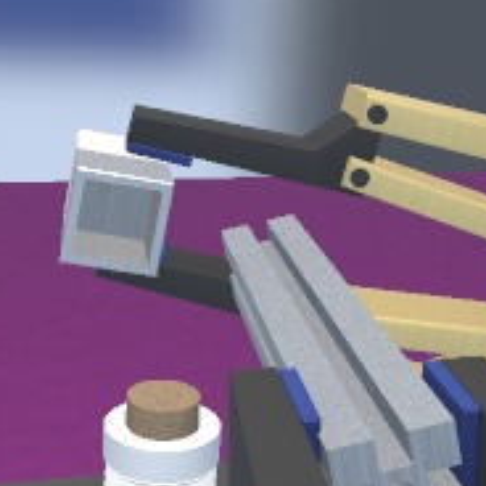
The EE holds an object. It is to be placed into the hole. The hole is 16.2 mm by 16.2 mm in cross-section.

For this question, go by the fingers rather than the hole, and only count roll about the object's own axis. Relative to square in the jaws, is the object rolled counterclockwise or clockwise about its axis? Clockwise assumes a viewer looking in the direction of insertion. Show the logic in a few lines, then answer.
Across its tip, its midline runs from [227, 265] to [299, 249]
Square in the fingers, that would run from [227, 258] to [300, 255]
So it's rolled about 11° counterclockwise
Answer: counterclockwise

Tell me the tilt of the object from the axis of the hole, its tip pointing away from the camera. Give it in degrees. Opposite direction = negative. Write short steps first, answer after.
Tip at [263, 257]
50 mm back along its center line: [317, 349]
If it were straight, that would be at [317, 349]
The difference has a component of 0.0 px away from the camera
At about 6.0 px/mm, that's 0.0 / 6.0 = 0.0 mm
Its rear end leans asin(0.0 / 50) = 0° that way
Answer: 0

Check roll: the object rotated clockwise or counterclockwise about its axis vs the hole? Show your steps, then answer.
Across its tip, its midline runs from [227, 265] to [299, 249]
Matched to the hole, that would run from [227, 251] to [299, 263]
So it's rolled about 23° counterclockwise
Answer: counterclockwise

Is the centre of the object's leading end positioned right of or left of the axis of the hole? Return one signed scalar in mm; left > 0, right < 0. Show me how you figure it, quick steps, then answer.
Tip at [263, 257], hole at [117, 223]
Gap along the axis ≈ 6.6 mm
Pushed straight in, it lands at [258, 248]
Its miss has a component of 124.8 px right
Scale that way ≈ 4.81 px/mm
Offset = 124.8 / 4.81 = 25.9 mm
Answer: -25.9

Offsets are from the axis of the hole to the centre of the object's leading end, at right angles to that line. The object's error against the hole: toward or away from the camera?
Away

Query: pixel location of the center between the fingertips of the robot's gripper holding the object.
[358, 428]

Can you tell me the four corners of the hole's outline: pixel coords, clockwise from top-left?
[84, 178], [162, 191], [148, 266], [71, 254]

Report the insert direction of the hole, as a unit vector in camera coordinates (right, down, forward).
[-0.10, -0.17, 0.98]

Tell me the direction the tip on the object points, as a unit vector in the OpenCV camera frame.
[-0.10, -0.17, 0.98]

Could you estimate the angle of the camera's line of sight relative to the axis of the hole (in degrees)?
15°

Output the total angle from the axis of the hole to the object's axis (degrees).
0°
